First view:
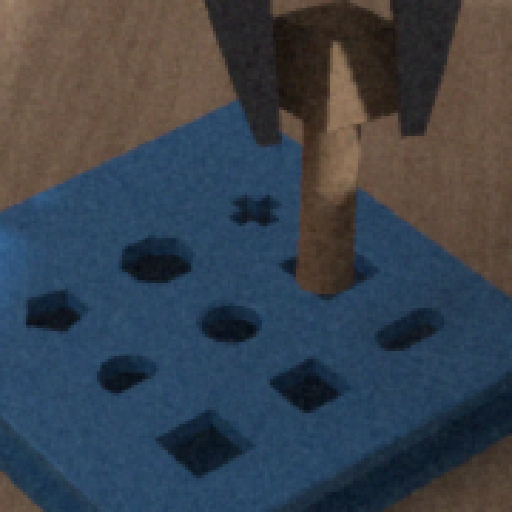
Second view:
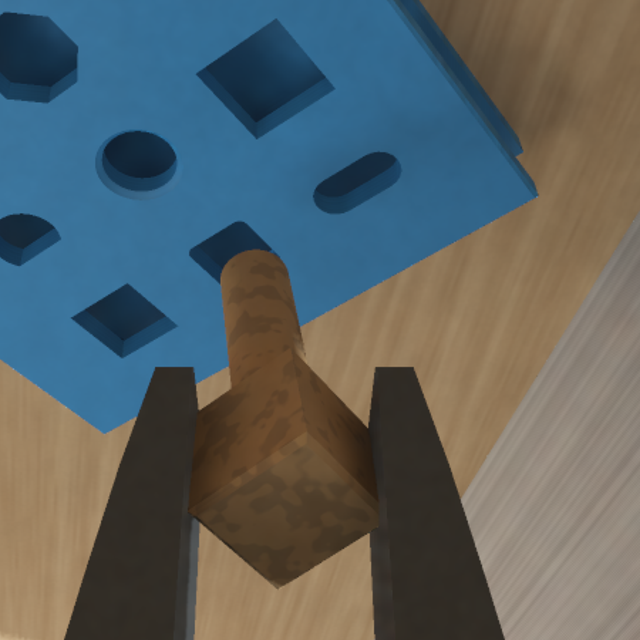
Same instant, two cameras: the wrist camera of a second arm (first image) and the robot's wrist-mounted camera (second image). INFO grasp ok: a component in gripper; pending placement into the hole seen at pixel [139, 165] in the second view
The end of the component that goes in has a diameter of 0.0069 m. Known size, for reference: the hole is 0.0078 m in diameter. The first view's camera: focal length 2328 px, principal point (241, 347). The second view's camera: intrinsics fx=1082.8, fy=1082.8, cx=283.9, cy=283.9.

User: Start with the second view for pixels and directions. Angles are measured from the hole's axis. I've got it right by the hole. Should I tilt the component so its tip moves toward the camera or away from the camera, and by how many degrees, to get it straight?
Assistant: Tip toward the camera, 12°
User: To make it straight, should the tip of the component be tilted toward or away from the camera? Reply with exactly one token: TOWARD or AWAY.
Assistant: TOWARD
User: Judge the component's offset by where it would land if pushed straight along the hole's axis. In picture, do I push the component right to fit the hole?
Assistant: No
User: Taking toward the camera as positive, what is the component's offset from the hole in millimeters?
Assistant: -5.3 mm
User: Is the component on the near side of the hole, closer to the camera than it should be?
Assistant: No
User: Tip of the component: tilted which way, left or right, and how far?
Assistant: 3° to the left
